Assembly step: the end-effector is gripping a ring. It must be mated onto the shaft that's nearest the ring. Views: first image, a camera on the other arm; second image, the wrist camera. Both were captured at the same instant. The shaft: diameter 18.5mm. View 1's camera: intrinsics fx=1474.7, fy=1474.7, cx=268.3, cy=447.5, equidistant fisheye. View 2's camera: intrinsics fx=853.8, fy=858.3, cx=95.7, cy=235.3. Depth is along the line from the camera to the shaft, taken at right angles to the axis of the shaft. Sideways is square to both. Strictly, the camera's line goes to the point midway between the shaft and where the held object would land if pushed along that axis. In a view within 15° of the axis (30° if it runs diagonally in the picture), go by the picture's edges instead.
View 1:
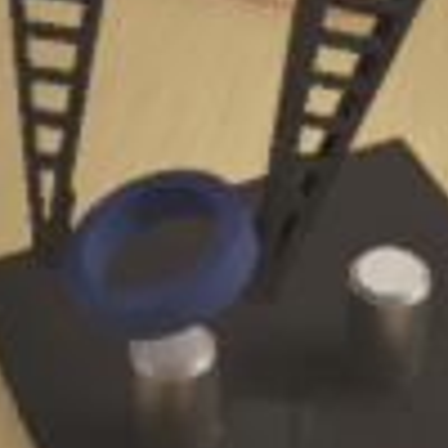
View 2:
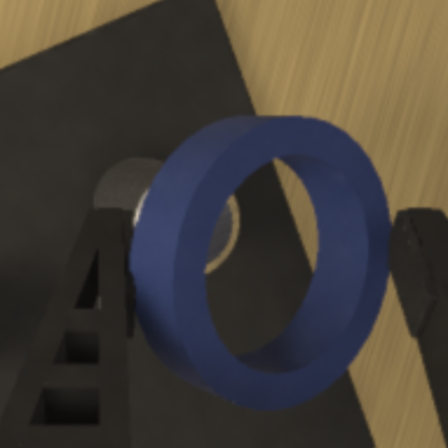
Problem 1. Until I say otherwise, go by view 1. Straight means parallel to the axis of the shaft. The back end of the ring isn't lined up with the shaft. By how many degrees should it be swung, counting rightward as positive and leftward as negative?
+17°
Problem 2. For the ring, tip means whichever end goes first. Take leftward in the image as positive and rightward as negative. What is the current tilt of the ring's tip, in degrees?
-17°
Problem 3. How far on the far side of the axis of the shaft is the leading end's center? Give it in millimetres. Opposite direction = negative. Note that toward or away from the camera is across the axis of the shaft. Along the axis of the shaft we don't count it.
1.2
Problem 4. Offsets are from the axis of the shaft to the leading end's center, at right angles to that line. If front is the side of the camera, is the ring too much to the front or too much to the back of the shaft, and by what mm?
Too much to the back, 1.2 mm.
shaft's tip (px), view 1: (172, 342)
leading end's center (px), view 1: (167, 268)
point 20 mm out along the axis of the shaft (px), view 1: (167, 276)
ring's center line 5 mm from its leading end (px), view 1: (158, 252)
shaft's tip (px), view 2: (191, 225)
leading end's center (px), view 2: (243, 254)
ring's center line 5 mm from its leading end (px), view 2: (268, 260)
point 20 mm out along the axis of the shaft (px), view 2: (240, 245)
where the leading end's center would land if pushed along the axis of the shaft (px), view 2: (192, 232)
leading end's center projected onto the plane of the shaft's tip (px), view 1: (171, 338)
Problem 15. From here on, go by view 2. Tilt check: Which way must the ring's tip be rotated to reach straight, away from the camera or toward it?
The tip must be rotated 16° away from the camera.
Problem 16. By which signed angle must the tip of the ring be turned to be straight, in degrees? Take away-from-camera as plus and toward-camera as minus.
+16°
